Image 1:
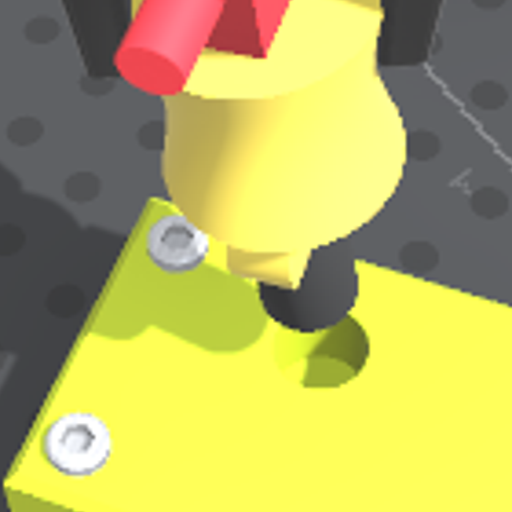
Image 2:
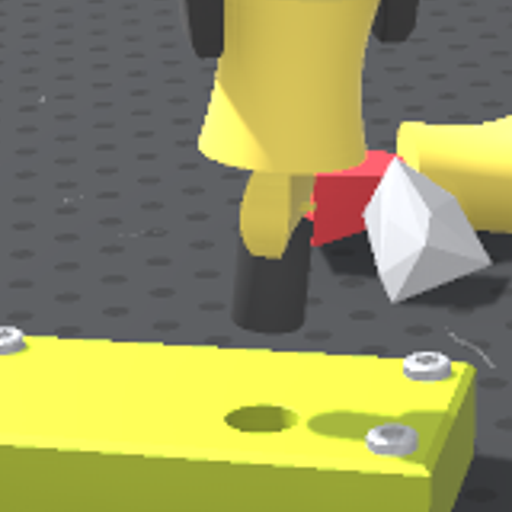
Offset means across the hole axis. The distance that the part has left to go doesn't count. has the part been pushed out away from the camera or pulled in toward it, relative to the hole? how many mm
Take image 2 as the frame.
pushed out away from the camera, 2 mm
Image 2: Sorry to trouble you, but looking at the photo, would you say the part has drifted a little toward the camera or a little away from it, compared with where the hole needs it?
away
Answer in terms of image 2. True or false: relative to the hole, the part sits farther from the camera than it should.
True
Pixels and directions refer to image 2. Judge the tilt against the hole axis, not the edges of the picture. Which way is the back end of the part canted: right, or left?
It's canted right.
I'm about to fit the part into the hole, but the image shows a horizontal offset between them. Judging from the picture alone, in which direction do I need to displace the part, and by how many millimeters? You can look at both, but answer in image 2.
Left, 1 mm.
